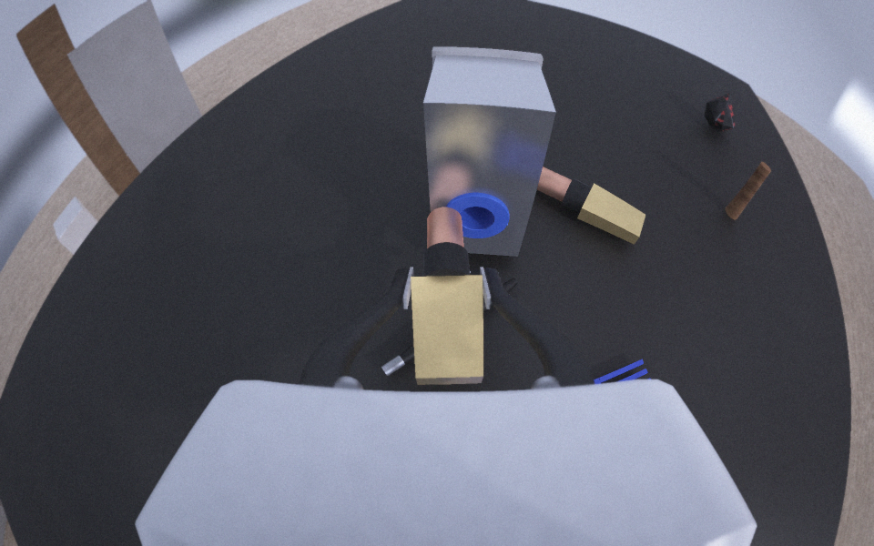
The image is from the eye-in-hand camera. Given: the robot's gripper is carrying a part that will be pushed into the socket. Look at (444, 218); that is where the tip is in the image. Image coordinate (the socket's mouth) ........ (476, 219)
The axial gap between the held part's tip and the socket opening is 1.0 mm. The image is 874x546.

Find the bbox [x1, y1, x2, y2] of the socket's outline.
[459, 207, 493, 230]
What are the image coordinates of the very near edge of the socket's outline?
(477, 207)
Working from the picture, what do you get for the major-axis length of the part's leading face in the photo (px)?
32
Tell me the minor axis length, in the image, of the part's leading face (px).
23
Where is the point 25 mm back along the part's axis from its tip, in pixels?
(446, 262)
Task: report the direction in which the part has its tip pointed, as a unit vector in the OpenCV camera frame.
[-0.01, -0.81, 0.58]
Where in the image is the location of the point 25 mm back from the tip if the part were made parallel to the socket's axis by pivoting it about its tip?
(439, 264)
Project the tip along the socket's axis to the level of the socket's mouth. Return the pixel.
(444, 217)
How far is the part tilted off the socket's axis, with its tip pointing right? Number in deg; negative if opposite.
-6
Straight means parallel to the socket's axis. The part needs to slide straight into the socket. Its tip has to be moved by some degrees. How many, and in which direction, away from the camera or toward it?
4 degrees, toward the camera.
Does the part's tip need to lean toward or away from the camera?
It needs to lean toward the camera.
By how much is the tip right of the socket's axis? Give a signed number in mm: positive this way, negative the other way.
-14
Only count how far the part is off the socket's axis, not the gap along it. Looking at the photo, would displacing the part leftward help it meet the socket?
No
